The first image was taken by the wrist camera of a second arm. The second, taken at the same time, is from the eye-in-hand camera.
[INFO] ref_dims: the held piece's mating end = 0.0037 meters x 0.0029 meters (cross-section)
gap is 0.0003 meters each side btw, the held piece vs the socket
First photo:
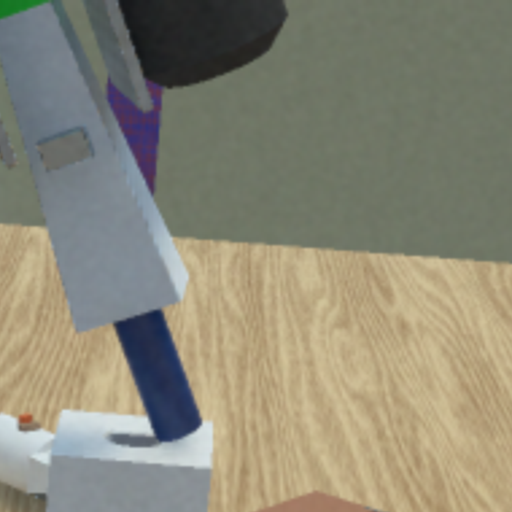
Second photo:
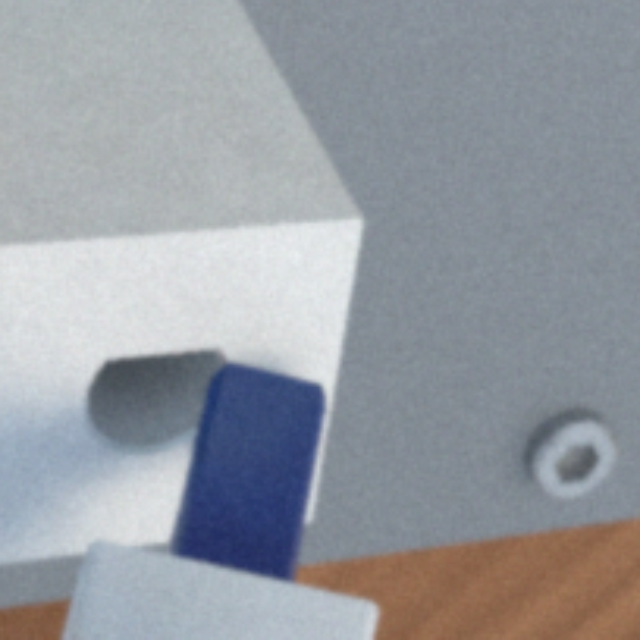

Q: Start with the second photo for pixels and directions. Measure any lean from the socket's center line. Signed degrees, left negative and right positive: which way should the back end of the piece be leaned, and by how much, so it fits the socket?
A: +24°
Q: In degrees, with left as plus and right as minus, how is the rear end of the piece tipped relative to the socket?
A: +24°
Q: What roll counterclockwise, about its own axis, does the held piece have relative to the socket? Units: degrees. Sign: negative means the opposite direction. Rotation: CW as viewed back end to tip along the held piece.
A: -5
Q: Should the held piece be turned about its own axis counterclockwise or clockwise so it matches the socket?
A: counterclockwise
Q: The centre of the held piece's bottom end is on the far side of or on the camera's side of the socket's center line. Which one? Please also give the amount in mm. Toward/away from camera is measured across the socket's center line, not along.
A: 1.3 mm to the far side
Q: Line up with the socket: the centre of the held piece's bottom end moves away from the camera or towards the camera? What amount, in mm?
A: 1.3 mm towards
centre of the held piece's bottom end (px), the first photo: (179, 430)
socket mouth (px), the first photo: (134, 437)
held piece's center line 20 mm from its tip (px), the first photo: (84, 172)
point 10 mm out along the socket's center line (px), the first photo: (145, 302)
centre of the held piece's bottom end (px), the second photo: (267, 396)
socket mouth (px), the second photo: (157, 393)
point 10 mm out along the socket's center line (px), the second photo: (248, 616)
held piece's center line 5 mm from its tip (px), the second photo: (242, 512)
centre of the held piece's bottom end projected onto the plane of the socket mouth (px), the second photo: (260, 380)
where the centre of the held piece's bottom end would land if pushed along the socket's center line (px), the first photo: (178, 441)
